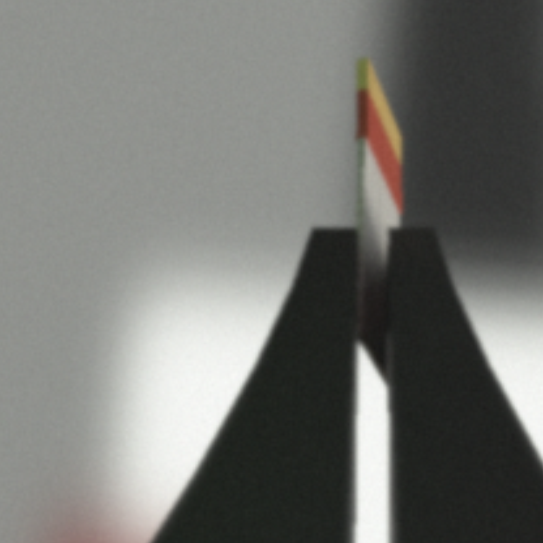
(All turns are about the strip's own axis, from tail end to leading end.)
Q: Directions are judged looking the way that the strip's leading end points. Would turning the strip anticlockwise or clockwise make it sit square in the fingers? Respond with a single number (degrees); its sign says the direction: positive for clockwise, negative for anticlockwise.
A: 16
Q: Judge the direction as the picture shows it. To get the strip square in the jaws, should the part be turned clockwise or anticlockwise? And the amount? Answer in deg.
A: Clockwise, 16°
